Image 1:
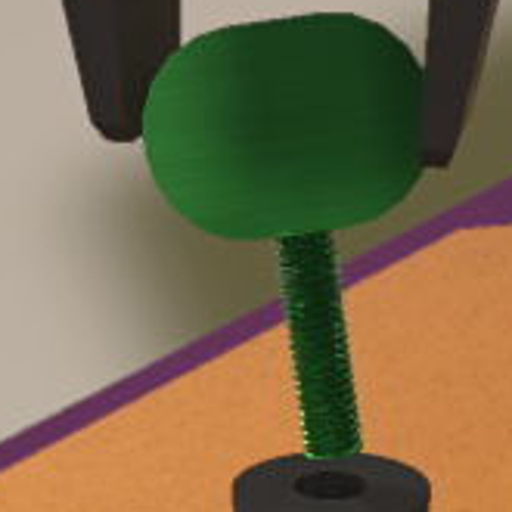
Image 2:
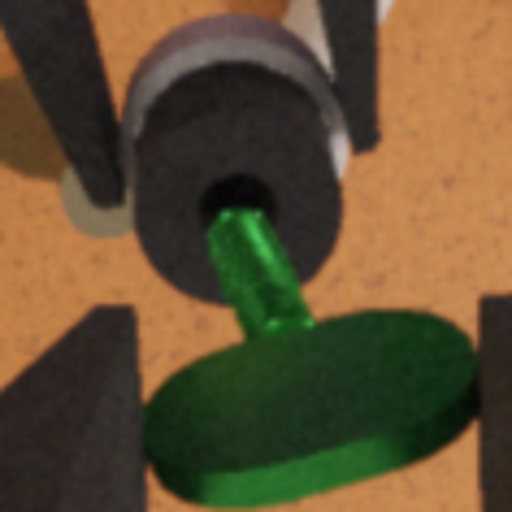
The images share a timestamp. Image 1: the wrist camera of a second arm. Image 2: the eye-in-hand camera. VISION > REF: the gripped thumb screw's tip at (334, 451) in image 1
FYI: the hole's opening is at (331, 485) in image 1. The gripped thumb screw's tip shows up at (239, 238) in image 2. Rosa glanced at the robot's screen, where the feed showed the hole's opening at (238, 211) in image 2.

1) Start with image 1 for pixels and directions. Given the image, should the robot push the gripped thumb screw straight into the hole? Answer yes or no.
No. Tilt the gripped thumb screw's rear end 8° right and 5° toward the camera, pivoting on its tip. Move the gripped thumb screw 1 mm toward the camera. Then guide it straight in.
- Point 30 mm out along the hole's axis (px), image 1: (331, 84)
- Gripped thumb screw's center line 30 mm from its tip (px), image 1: (278, 50)
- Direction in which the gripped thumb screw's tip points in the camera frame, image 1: [0.13, 0.93, 0.34]
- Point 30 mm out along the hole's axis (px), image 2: (253, 394)
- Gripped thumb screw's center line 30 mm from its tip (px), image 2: (332, 452)
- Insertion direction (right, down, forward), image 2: [-0.05, -0.36, 0.93]
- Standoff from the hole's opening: 2 mm
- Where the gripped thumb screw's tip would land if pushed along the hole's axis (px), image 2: (238, 226)
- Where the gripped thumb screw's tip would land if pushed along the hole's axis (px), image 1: (334, 480)
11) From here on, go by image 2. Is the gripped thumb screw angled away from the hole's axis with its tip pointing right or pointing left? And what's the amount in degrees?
Left, 8°
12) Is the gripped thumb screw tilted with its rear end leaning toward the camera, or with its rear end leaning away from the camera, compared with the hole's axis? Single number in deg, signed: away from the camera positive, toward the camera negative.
4
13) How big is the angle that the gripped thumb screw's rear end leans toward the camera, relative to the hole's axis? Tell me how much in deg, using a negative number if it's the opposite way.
-4
